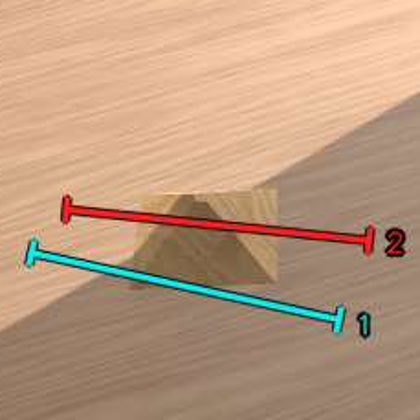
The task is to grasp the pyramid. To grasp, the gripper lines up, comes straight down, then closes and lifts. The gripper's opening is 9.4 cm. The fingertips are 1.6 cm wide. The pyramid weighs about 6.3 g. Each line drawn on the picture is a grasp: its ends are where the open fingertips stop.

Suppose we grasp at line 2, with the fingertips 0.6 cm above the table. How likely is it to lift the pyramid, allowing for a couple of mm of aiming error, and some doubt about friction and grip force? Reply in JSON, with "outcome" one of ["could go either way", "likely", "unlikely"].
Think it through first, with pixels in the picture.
Open fingertips: (66, 209) and (369, 240)
Way in: clear.
The fingers overlap it by 1.0 cm from their tips.
They meet a corner or a slope.
That's too steep for friction to hold.
Answer: {"outcome": "unlikely"}
